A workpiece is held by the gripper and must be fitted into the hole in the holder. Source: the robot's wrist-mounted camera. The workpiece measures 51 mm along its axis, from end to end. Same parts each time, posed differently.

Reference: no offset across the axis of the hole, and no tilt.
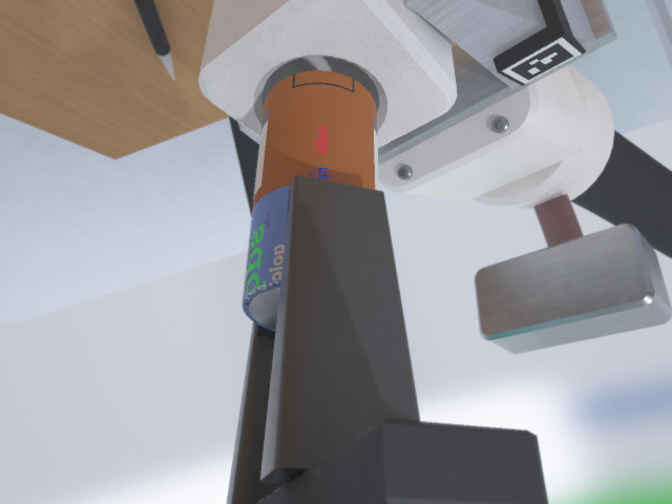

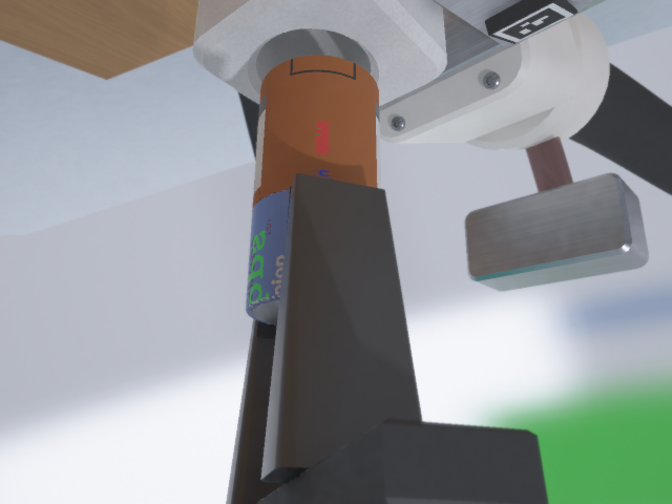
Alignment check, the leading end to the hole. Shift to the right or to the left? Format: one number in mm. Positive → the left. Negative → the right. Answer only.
1.6
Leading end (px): [320, 94]
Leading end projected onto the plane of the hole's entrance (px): [320, 59]
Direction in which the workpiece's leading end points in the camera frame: [0.00, -0.93, 0.36]
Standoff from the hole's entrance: 9.6 mm

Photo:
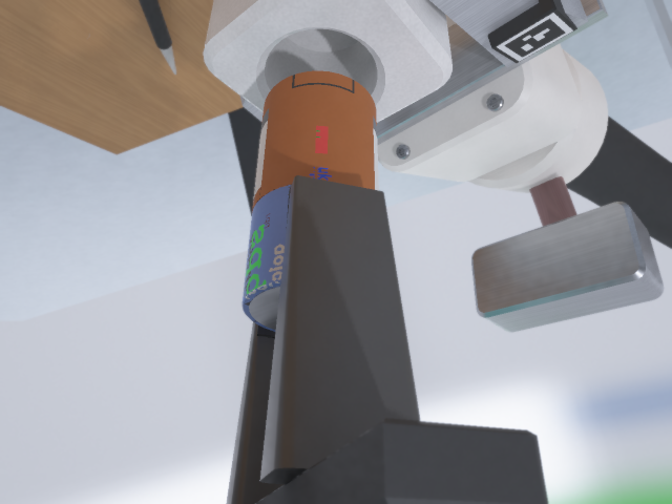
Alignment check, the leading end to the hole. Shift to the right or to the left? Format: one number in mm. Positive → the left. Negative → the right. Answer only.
0.1
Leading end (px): [320, 113]
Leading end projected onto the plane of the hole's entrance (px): [321, 82]
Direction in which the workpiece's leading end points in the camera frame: [0.01, -0.86, 0.51]
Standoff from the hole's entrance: 10.3 mm
